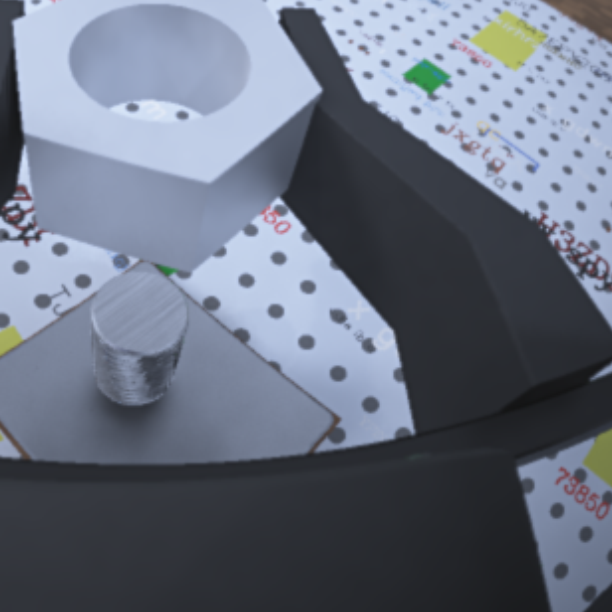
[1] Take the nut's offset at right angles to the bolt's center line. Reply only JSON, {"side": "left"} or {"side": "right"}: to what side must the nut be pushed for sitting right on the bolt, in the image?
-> {"side": "right"}

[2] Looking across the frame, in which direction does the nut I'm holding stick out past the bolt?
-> To the left.

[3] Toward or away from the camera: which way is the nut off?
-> Toward the camera

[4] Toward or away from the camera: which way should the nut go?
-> Away from the camera

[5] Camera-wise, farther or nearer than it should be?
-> Nearer
